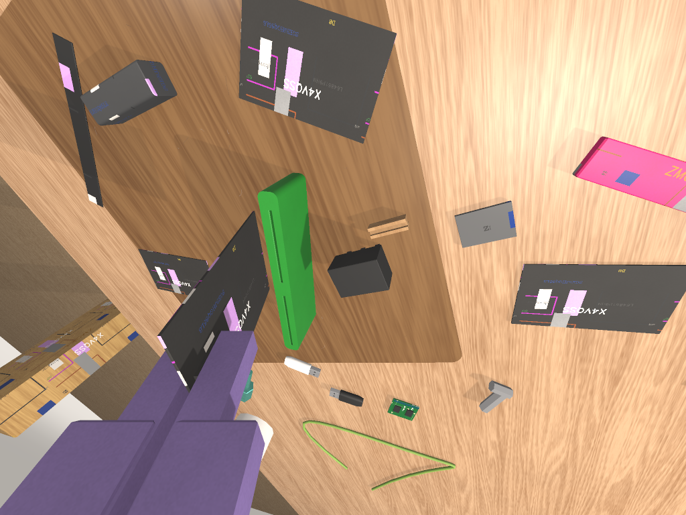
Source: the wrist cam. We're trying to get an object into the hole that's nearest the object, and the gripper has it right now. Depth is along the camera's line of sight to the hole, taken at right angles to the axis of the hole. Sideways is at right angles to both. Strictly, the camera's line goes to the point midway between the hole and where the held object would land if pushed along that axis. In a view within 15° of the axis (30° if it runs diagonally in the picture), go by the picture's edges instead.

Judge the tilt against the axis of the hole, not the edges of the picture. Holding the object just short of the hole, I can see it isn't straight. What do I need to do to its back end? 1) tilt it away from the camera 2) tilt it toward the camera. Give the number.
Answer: 1
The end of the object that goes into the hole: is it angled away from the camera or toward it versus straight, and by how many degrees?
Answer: Away from the camera, 11°
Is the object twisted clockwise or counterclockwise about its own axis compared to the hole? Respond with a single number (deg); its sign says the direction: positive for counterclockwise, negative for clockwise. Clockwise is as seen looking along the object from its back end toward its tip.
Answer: 0
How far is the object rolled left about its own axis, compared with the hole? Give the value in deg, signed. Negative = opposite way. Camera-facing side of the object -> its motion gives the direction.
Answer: 0
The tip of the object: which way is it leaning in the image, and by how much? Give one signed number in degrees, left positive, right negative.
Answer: 11°
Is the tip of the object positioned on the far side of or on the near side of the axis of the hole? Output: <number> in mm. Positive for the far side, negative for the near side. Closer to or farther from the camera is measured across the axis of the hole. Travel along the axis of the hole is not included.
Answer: -4
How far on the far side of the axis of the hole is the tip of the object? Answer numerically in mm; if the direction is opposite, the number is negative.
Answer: -4
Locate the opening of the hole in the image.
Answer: (276, 249)
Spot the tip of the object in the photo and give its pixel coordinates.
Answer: (262, 253)
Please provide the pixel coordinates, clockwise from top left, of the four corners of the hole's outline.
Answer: (269, 212), (271, 212), (282, 282), (280, 281)
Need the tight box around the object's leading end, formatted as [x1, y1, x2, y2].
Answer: [253, 213, 269, 287]
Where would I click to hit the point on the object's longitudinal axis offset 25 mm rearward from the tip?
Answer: (249, 278)
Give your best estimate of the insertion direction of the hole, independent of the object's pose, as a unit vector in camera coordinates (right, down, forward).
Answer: [0.27, -0.52, 0.81]
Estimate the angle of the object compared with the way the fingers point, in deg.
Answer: 0 degrees
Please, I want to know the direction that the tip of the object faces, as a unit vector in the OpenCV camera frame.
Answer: [0.00, -0.53, 0.85]
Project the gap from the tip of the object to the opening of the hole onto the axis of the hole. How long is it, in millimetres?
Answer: 15 mm
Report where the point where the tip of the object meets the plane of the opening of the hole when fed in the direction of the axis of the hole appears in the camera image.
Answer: (274, 241)
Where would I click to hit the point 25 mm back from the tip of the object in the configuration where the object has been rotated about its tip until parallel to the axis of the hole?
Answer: (237, 277)
